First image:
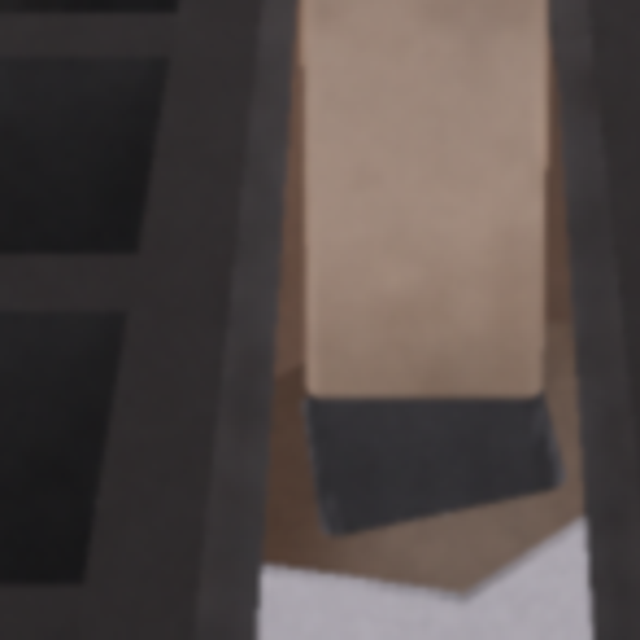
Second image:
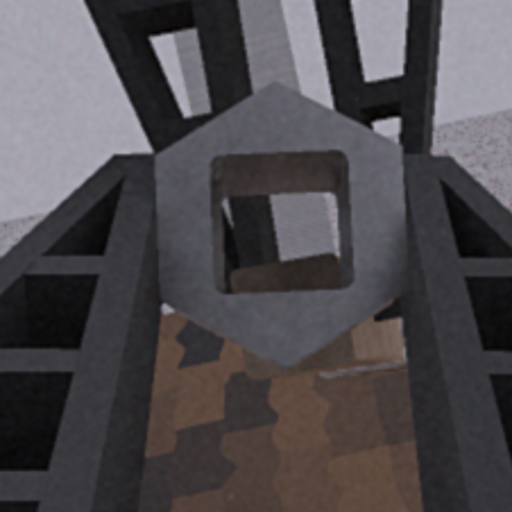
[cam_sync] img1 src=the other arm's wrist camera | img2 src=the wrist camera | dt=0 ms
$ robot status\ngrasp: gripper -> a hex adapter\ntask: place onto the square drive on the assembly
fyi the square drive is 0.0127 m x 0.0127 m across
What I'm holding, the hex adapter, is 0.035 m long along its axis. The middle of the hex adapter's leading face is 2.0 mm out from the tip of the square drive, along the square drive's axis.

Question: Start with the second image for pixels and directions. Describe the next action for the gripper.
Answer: Swing the hex adapter's rear end 9° left, pivoting on its leading end. Twist it 7° counterclockwise, as seen from its rear end. Move the hex adapter 0.9 mm right and 7.2 mm toward the bottom of the picture. Then guide it straight on.
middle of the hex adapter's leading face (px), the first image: (430, 439)
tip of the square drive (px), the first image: (425, 328)
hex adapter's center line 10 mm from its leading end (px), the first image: (459, 596)
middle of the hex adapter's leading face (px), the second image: (281, 251)
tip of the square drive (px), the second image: (292, 316)
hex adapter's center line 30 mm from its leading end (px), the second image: (281, 226)
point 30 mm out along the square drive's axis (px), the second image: (246, 310)
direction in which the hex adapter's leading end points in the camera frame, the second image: [0.01, 0.18, 0.98]
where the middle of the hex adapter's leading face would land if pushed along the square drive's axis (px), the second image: (284, 252)
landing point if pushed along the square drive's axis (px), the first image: (430, 406)
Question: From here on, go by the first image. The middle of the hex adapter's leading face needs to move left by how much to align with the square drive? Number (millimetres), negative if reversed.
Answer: 0.3
